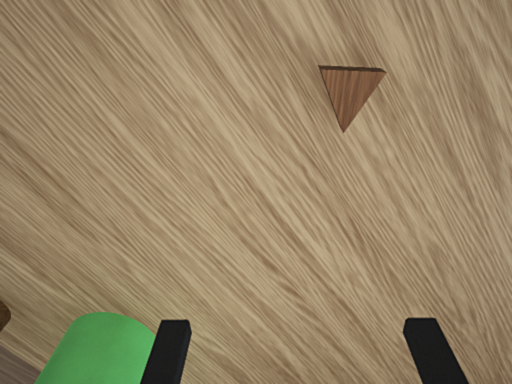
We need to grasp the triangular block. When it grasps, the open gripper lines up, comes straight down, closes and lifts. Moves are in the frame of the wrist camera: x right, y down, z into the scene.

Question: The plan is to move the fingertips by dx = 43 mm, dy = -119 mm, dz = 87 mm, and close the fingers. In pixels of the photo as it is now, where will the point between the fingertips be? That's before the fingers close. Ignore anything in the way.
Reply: (354, 52)

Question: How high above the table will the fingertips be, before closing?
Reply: 10 mm

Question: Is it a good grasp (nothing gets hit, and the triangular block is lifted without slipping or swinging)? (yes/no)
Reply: no

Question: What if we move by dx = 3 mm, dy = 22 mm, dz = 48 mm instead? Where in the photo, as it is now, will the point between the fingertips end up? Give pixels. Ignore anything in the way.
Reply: (289, 334)
